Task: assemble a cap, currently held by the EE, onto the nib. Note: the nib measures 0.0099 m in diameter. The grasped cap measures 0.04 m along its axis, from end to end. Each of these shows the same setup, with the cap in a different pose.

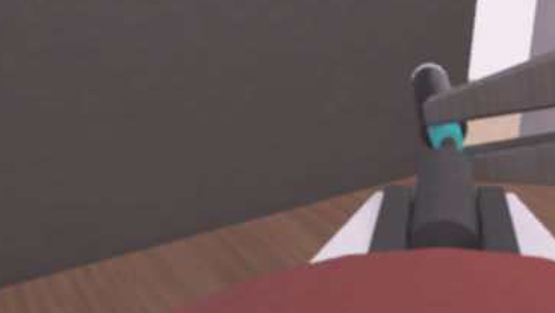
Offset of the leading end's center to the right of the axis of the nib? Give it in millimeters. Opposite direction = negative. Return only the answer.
-3.0
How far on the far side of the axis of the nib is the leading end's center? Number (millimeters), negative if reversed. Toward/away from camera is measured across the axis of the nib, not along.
-1.0
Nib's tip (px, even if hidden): x=451, y=155

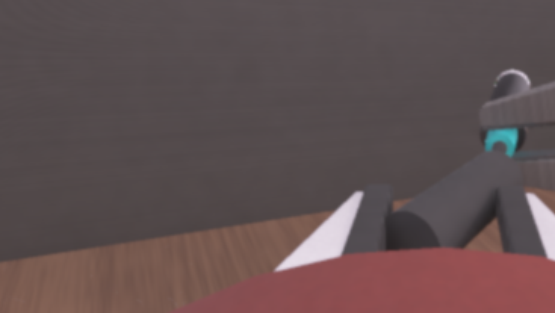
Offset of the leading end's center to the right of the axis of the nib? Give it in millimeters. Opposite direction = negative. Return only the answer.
1.0
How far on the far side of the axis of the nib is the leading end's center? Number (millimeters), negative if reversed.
-4.1
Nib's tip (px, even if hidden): x=497, y=158

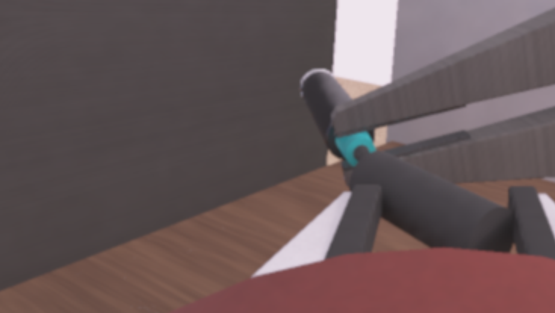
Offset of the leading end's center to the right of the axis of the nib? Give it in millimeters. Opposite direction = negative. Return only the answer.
-2.3
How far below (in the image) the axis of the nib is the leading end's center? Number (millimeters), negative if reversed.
-2.2
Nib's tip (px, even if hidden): x=368, y=164

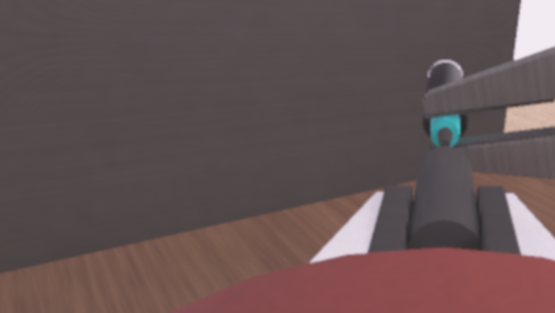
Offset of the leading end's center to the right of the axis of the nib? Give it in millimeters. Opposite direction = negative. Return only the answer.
0.0
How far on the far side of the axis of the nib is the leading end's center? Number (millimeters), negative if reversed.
0.0
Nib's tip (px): x=445, y=144

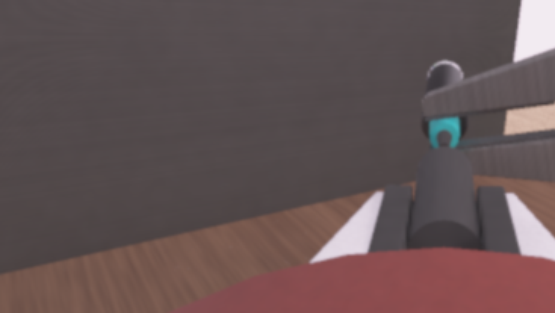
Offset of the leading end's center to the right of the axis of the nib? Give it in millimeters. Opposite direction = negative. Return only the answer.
0.3
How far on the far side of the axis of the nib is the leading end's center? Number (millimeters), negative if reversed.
-0.2
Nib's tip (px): x=444, y=147

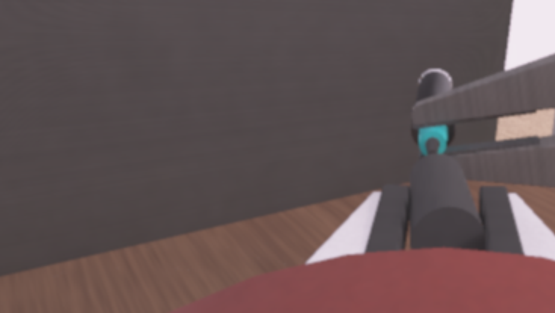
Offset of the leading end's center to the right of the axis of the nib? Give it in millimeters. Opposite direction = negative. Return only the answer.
1.5
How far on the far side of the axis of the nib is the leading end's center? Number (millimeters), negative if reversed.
-3.9
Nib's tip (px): x=432, y=154

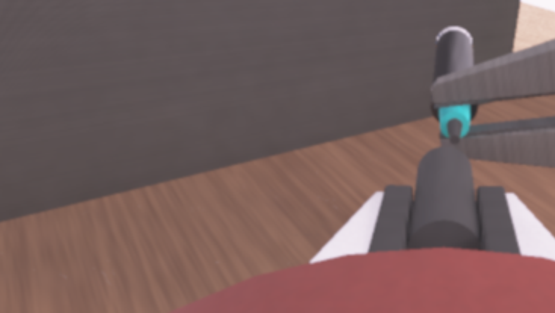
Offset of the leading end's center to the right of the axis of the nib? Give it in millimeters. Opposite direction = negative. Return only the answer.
-2.6
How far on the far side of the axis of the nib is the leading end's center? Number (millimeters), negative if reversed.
0.3
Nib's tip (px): x=454, y=140

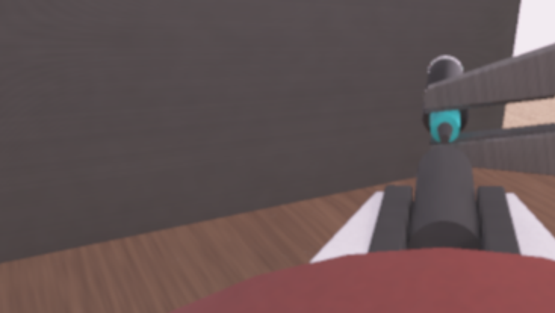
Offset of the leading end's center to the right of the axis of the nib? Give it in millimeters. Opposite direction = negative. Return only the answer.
0.1
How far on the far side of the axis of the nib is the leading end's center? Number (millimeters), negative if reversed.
1.6
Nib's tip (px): x=444, y=139
